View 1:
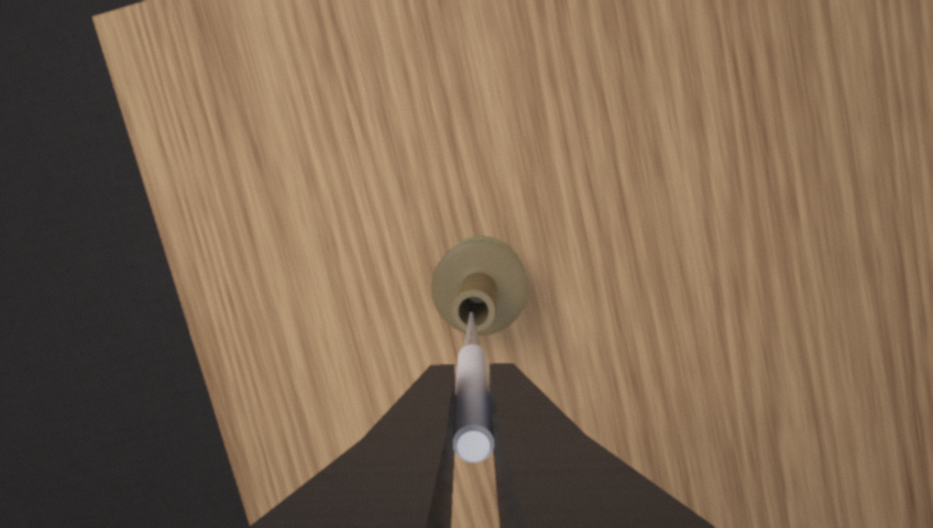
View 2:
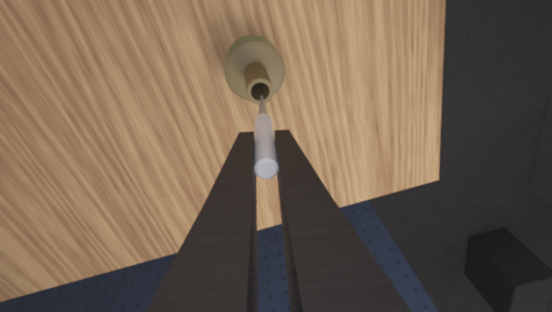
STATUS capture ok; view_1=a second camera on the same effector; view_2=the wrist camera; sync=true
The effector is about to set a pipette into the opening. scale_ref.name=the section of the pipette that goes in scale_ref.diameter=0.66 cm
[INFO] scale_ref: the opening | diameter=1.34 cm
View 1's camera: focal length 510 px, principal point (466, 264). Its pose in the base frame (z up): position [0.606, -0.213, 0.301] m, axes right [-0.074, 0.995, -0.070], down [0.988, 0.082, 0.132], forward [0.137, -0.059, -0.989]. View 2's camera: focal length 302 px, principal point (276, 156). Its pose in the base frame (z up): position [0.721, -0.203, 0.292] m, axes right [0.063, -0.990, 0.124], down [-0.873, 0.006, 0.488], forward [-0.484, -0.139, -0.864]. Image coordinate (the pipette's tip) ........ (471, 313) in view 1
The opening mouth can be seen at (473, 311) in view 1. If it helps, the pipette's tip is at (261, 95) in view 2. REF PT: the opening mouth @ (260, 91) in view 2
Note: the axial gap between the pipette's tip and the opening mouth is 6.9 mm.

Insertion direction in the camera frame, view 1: [0.07, -0.13, 0.99]
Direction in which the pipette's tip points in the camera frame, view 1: [0.01, -0.18, 0.98]
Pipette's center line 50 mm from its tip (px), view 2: (263, 120)
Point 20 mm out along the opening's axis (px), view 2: (262, 101)
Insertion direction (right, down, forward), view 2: [-0.12, -0.49, 0.86]
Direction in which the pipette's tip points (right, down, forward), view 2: [-0.06, -0.45, 0.89]
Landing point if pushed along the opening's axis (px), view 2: (260, 92)
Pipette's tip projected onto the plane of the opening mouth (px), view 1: (472, 310)

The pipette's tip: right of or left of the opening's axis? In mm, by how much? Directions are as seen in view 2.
Right, 0.3 mm

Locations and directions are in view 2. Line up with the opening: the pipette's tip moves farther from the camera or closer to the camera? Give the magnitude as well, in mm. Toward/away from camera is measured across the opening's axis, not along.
Closer, 0.7 mm

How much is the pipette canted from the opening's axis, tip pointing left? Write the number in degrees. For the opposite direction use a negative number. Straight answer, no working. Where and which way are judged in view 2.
-3

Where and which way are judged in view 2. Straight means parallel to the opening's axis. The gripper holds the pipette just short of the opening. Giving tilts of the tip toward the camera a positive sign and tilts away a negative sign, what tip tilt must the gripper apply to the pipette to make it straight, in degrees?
+4°
